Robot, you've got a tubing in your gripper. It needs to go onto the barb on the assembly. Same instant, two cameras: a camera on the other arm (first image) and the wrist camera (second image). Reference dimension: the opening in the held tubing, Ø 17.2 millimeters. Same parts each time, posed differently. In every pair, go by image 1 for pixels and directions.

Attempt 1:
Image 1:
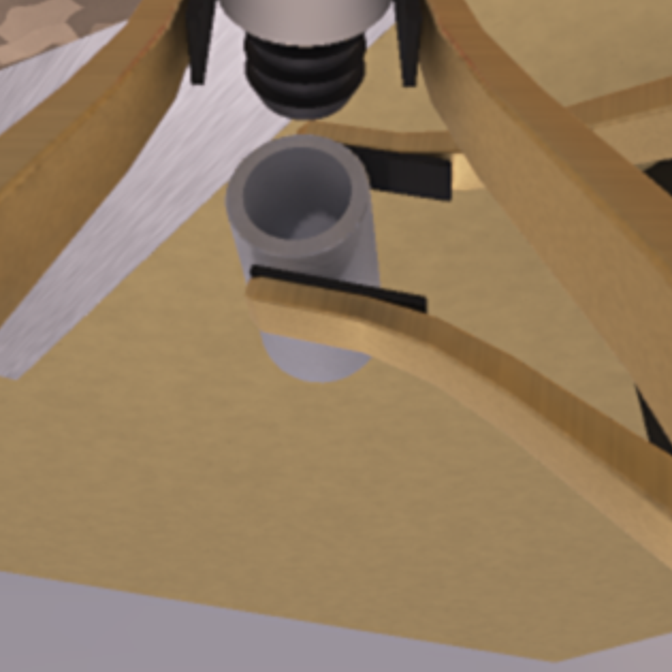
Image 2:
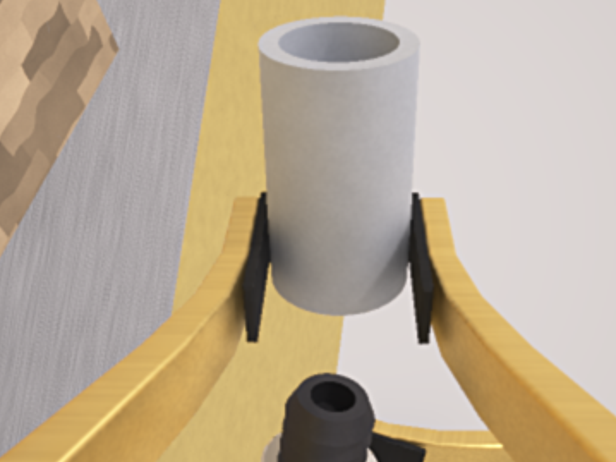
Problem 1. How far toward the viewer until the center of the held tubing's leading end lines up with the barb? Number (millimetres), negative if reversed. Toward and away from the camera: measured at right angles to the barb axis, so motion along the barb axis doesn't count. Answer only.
2.9
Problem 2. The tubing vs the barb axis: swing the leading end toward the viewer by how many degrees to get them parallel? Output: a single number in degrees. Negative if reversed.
-7
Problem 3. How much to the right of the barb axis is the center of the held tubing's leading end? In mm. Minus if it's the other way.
-1.2
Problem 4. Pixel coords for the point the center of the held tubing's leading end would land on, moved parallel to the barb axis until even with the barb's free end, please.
[296, 73]

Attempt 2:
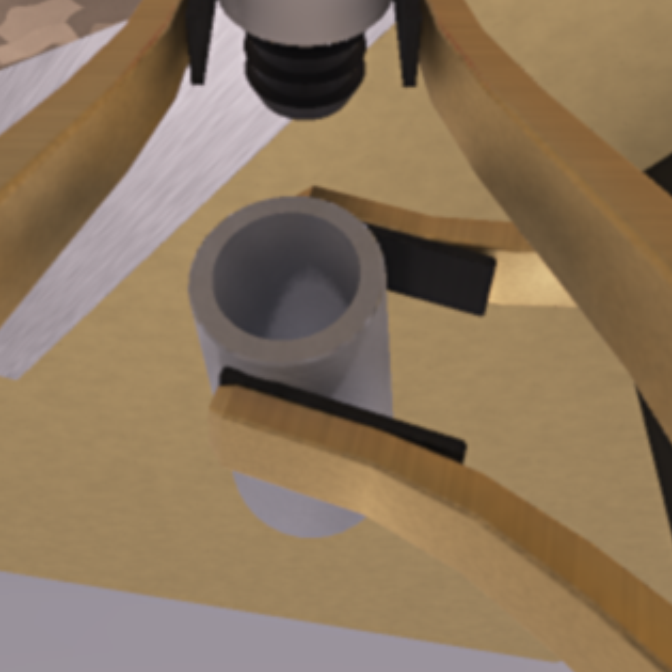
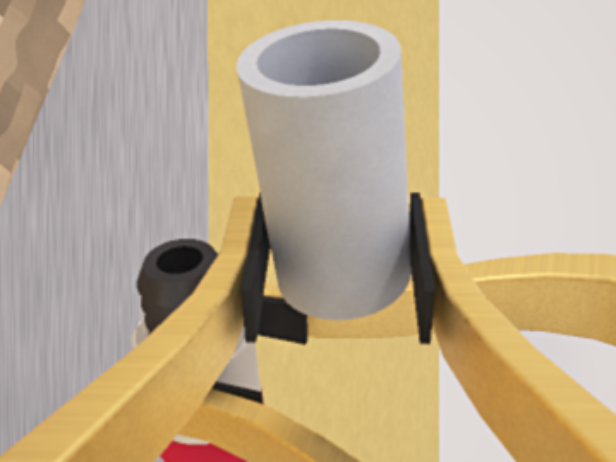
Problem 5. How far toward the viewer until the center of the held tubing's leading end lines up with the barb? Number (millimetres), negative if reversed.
-30.1
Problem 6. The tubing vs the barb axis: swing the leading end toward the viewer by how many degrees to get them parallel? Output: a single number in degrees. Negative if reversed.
-2
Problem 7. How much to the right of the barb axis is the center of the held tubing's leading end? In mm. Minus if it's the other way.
-2.6
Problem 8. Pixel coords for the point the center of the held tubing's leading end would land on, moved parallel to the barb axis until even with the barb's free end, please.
[285, 266]

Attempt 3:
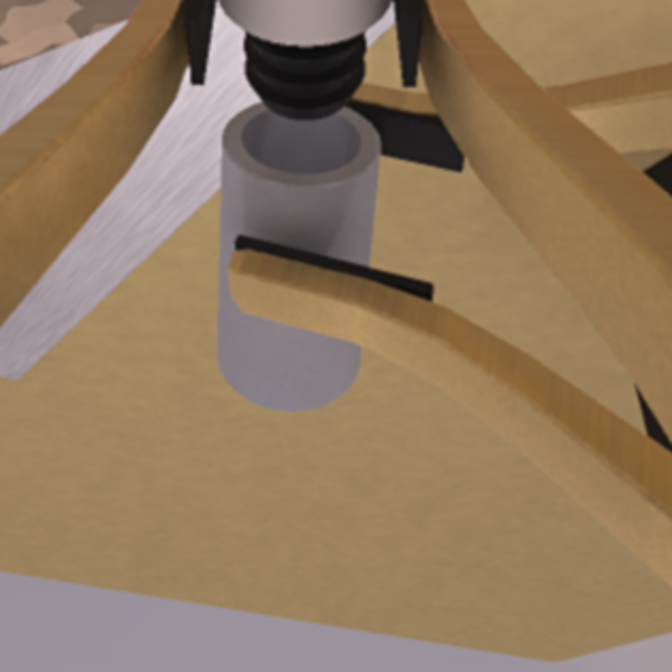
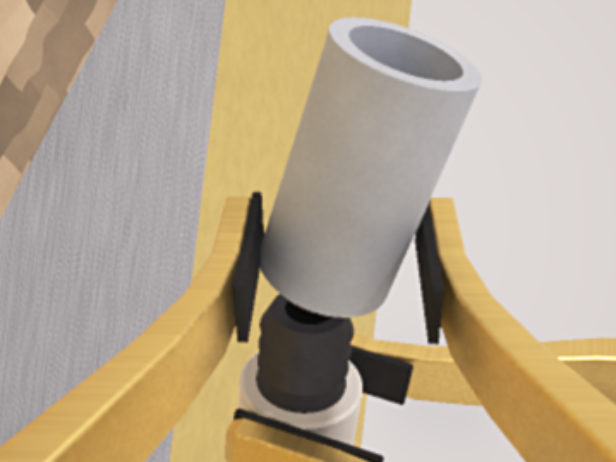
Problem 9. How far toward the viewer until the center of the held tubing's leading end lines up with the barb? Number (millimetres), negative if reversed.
-1.7
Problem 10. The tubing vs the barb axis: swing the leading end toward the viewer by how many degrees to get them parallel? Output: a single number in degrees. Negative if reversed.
11
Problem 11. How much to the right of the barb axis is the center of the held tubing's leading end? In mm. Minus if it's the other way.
-0.5
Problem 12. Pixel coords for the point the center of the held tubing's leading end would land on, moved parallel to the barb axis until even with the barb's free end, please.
[301, 96]
